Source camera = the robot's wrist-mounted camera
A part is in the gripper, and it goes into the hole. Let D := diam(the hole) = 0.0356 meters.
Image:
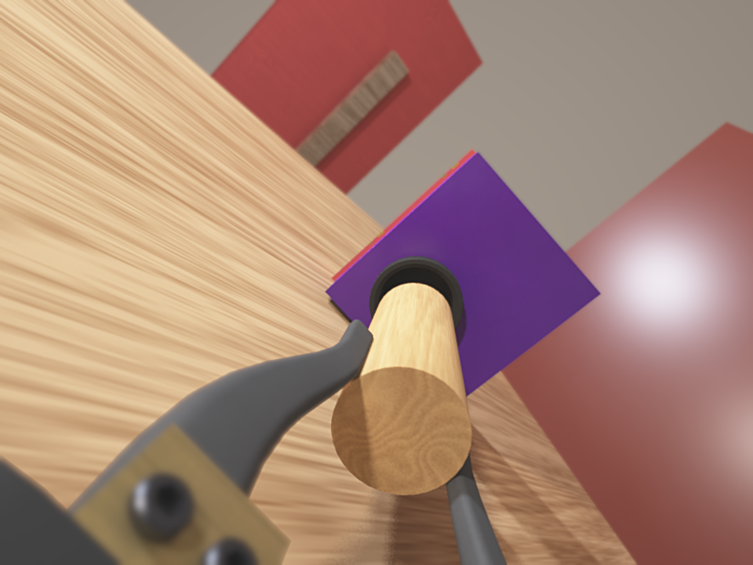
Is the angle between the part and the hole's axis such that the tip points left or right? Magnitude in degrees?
0°
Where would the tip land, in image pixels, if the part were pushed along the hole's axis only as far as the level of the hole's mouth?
(415, 305)
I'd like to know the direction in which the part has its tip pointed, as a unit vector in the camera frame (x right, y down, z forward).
[0.11, -0.20, 0.97]
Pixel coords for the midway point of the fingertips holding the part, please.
(408, 380)
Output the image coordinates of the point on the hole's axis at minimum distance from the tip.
(413, 320)
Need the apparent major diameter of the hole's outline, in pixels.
76
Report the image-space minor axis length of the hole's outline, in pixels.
73
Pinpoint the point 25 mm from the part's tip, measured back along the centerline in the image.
(411, 340)
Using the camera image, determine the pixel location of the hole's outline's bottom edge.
(415, 340)
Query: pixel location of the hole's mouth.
(415, 305)
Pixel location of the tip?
(413, 320)
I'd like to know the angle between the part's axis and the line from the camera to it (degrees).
17
